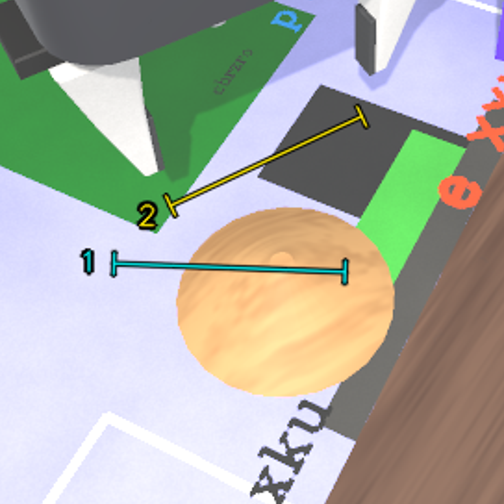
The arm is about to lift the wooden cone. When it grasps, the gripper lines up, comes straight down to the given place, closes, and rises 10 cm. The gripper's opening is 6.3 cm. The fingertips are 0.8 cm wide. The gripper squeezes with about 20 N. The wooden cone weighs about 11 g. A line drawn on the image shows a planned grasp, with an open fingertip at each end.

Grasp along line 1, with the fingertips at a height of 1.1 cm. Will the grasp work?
No
